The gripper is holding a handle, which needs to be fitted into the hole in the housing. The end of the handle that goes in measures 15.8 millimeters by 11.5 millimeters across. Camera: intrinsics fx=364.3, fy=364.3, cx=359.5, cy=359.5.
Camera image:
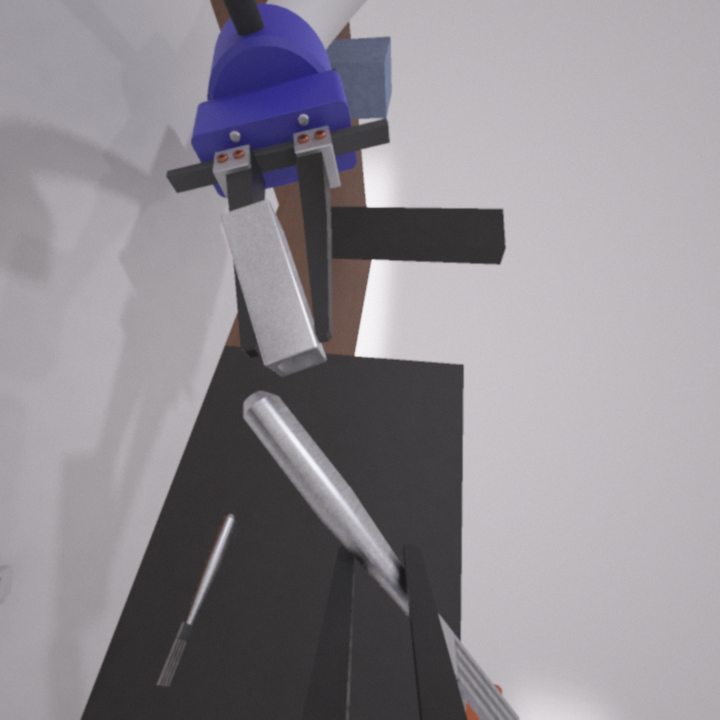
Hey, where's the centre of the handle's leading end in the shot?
[254, 397]

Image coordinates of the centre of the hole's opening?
[298, 363]

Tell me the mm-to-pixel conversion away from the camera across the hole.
0.8

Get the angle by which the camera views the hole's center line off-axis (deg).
75°

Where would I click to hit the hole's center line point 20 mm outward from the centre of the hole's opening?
[316, 419]

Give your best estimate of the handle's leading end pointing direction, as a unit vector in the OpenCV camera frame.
[-0.64, -0.74, 0.20]

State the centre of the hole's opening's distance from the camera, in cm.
12.6 cm

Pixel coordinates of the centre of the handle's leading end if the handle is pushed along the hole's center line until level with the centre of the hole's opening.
[249, 380]

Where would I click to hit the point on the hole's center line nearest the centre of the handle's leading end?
[303, 380]

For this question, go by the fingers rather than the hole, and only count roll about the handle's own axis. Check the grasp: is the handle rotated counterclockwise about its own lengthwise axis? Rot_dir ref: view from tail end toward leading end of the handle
Yes

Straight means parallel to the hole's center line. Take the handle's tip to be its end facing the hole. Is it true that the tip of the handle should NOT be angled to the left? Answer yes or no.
yes

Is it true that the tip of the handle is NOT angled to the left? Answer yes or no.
no

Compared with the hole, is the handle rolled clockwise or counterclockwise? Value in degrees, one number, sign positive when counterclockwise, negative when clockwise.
10

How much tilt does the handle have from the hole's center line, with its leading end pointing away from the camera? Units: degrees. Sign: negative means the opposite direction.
5

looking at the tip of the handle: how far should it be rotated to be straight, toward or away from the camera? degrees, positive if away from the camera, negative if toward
-5°

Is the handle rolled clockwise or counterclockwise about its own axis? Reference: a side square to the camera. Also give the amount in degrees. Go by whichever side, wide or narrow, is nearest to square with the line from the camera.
Counterclockwise, 21°

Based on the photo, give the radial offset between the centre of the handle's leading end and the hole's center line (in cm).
1.75 cm
